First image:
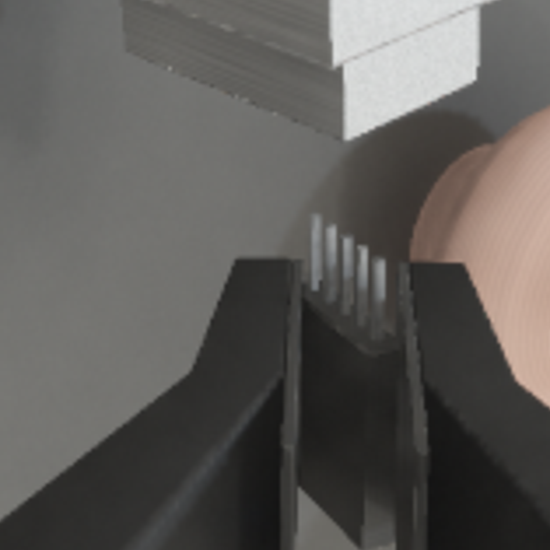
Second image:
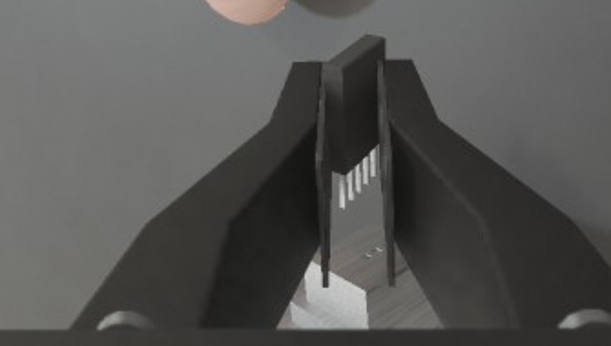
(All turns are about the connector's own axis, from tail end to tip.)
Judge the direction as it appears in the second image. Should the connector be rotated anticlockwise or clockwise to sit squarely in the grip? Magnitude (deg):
30° anticlockwise
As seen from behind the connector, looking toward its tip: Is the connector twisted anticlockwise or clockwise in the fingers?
Clockwise
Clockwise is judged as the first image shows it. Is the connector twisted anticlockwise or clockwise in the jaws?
Anticlockwise
